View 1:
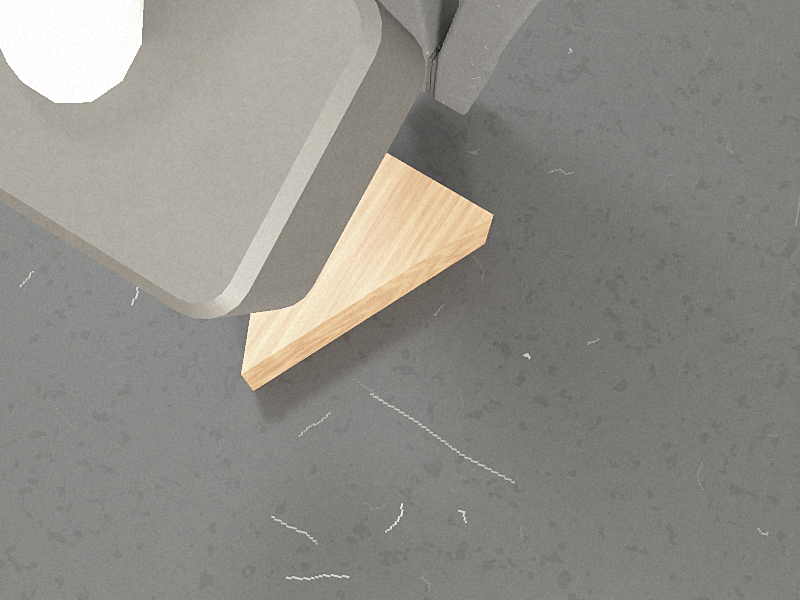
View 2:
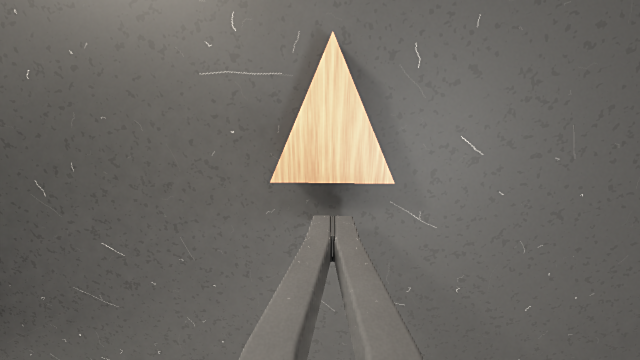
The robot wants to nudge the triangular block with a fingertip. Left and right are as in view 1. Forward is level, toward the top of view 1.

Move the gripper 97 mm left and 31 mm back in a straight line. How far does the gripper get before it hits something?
About 27 mm
